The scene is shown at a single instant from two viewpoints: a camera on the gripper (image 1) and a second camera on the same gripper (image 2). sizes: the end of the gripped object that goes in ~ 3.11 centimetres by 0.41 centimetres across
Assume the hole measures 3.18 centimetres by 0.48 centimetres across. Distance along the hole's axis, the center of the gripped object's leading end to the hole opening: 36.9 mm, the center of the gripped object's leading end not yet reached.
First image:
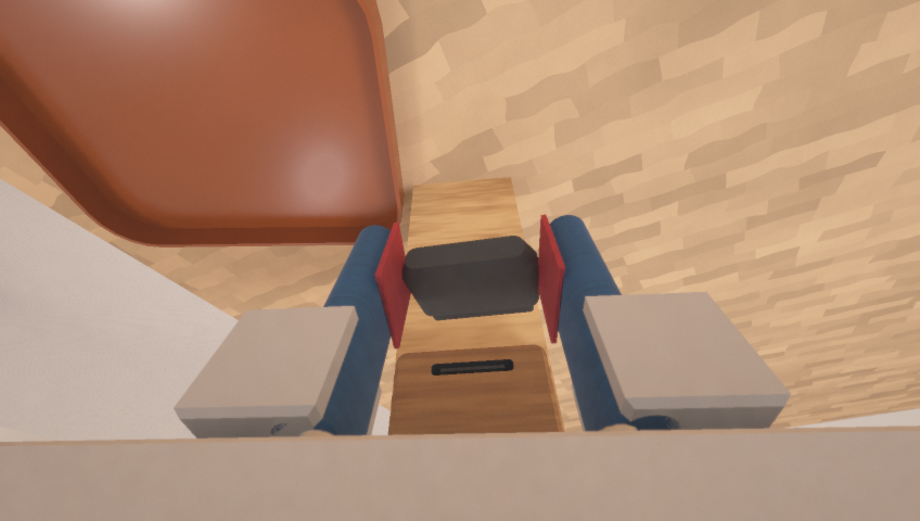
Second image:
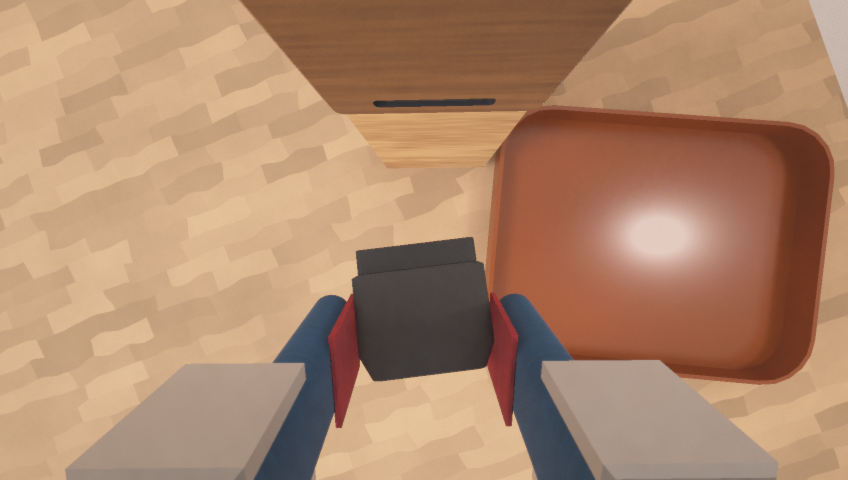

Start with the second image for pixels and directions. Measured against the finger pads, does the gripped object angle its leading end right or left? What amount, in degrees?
Left, 7 degrees
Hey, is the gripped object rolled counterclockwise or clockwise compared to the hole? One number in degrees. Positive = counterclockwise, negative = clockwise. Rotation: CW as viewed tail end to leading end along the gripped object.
-2
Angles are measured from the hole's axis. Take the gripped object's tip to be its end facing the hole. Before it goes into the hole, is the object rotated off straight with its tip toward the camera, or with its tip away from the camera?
It's rotated with its tip away from the camera.
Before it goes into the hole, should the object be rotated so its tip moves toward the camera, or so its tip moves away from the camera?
It should be rotated so its tip moves toward the camera.
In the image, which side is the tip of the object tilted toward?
Left
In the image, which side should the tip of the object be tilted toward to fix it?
Right
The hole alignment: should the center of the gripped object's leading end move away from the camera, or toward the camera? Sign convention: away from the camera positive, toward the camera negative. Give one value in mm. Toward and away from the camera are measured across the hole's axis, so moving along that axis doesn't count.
-0.3
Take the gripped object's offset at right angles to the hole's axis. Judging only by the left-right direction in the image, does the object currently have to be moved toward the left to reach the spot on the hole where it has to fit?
No
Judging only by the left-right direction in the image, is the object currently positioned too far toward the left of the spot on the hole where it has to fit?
Yes
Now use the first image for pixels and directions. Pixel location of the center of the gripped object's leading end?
(482, 310)
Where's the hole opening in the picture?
(472, 367)
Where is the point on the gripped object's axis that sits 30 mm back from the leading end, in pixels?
(465, 258)
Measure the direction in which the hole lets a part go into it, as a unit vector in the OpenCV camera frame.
[0.08, 0.68, 0.73]
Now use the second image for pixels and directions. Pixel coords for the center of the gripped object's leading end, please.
(414, 244)
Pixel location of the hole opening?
(434, 103)
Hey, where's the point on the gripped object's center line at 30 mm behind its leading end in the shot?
(428, 361)
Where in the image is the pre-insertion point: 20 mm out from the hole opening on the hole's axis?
(434, 180)
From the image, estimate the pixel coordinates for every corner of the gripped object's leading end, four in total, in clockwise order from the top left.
(354, 250), (474, 236), (471, 238), (357, 252)
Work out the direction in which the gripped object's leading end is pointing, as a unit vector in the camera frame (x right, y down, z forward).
[-0.12, -0.98, 0.14]
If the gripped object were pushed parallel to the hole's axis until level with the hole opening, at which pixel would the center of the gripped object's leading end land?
(413, 103)
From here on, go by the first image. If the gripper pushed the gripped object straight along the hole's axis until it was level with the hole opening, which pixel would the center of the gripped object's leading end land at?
(486, 365)
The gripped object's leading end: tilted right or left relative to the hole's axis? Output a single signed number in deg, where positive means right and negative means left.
+7
